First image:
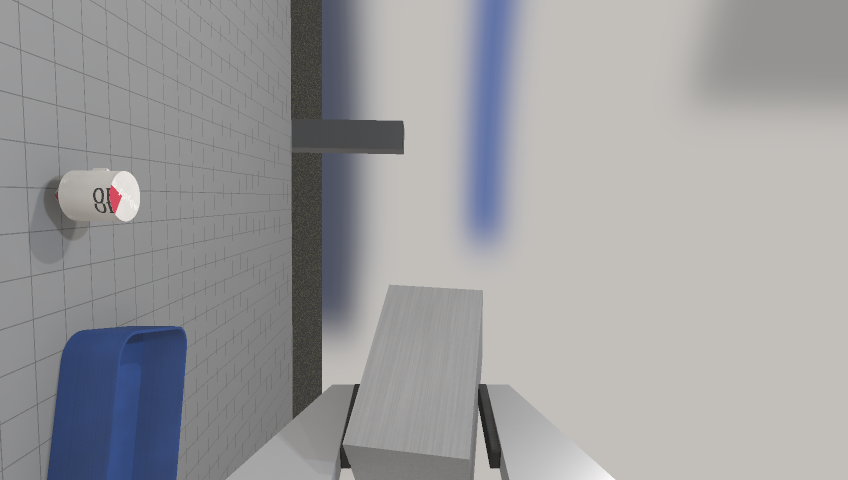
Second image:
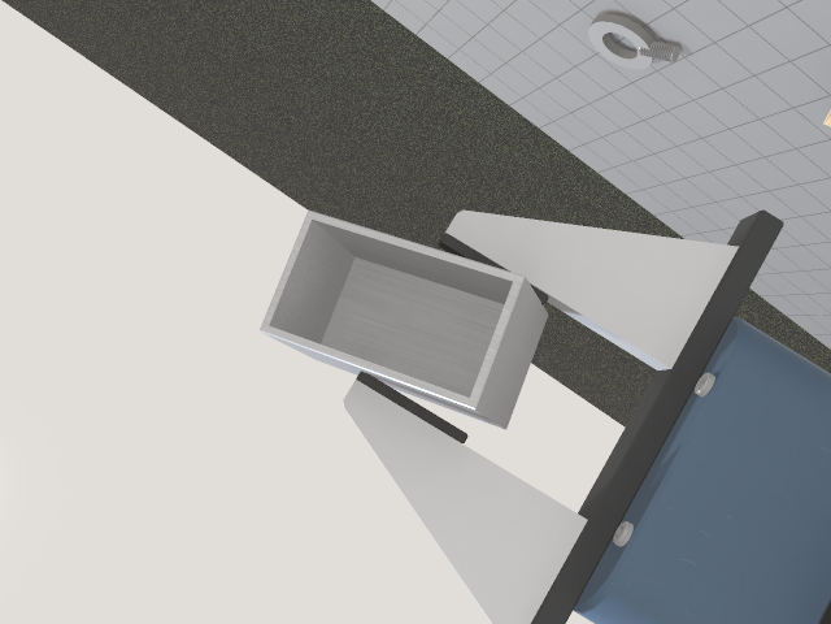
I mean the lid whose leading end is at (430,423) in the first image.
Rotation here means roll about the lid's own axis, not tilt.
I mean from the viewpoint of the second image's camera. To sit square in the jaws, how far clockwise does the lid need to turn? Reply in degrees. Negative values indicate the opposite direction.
9.1
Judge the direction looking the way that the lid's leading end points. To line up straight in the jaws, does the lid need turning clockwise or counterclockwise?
Counterclockwise
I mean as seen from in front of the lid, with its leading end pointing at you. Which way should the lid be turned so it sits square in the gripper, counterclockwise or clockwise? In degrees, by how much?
9.1° clockwise
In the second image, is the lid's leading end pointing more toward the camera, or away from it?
Toward
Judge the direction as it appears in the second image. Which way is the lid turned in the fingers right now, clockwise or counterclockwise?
Counterclockwise
